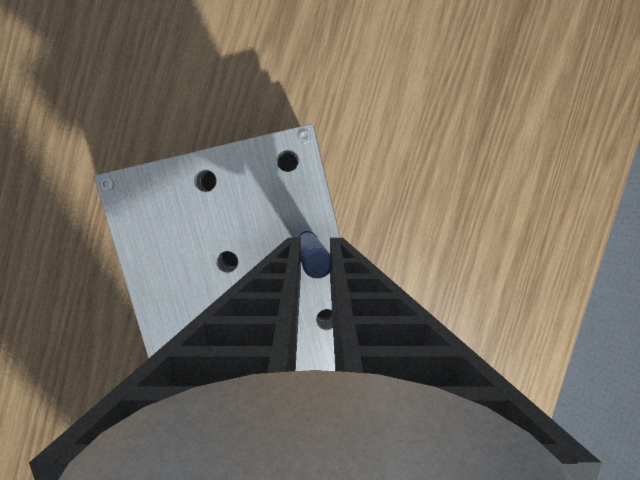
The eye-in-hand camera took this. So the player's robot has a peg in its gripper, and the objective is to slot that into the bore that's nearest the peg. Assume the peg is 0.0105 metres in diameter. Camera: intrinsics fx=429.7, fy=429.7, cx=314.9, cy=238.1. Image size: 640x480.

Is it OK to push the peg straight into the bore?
Yes. It's lined up and straight, so slide it straight in.
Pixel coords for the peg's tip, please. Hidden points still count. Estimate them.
[307, 242]
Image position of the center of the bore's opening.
[307, 241]
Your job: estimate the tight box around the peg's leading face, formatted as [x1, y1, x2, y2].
[299, 234, 315, 251]
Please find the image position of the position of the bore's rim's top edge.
[307, 231]
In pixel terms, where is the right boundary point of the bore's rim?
[318, 241]
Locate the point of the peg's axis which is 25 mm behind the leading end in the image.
[310, 248]
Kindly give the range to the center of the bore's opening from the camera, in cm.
21.6 cm
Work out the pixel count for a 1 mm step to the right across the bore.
2.0
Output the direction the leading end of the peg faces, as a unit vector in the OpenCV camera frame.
[-0.07, -0.09, 0.99]
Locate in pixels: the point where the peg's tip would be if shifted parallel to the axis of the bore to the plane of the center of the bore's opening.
[307, 242]
